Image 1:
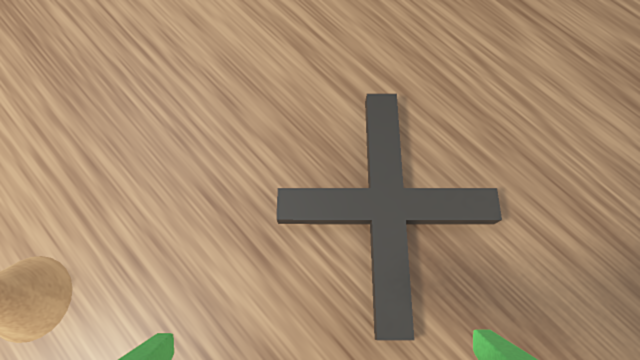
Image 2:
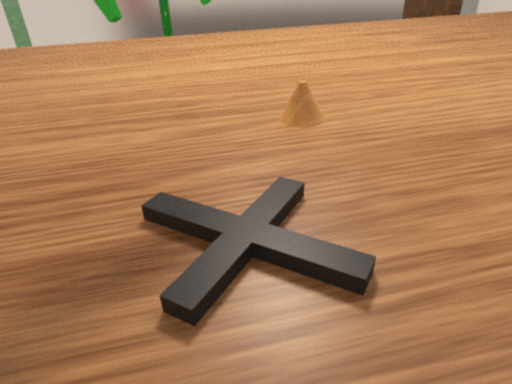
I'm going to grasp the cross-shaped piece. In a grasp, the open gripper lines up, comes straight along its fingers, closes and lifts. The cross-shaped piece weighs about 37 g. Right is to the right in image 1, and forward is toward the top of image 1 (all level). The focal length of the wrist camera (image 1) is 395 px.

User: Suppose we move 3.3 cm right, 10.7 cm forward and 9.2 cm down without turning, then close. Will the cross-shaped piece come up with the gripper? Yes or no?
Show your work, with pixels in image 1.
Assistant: Open fingertips: (319, 121) and (447, 119)
Their height above the table: 1.8 cm
Way in: clear.
Between the pads: nothing. They close 0.7 cm short of it.
Answer: No

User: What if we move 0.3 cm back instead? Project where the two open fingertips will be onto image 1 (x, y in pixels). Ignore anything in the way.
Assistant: (172, 355) and (474, 351)

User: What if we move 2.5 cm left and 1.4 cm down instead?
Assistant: (101, 341) and (362, 338)
